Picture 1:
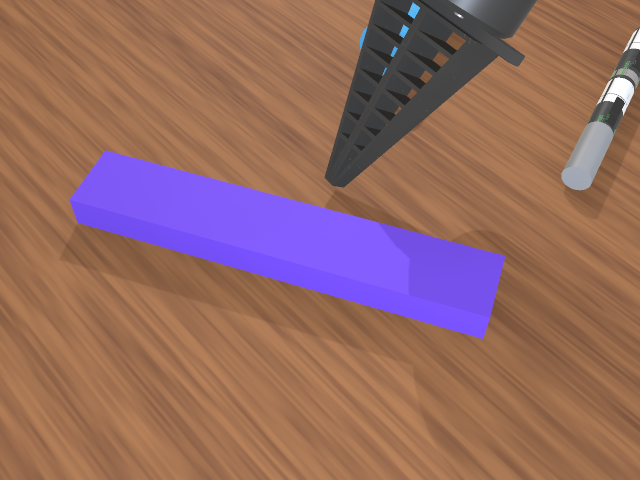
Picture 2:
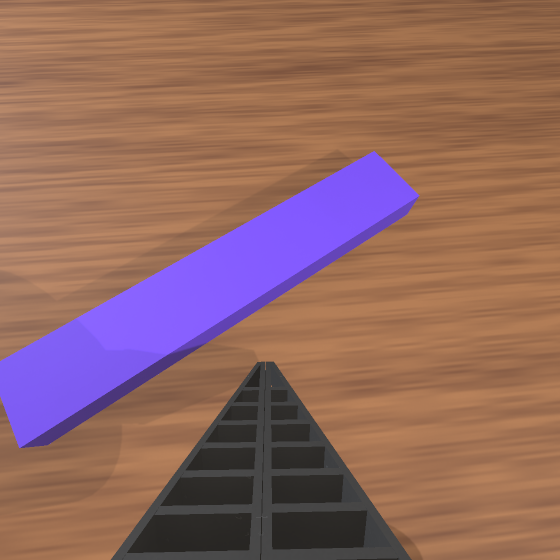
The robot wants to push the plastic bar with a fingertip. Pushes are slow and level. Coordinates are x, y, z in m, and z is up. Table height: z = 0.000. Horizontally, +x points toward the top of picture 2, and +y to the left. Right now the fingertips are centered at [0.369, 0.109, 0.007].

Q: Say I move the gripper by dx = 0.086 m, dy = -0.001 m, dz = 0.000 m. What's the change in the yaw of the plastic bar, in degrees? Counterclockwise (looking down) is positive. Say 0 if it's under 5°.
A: 21

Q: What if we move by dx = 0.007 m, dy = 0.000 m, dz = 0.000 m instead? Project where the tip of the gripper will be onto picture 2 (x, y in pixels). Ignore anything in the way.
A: [266, 355]
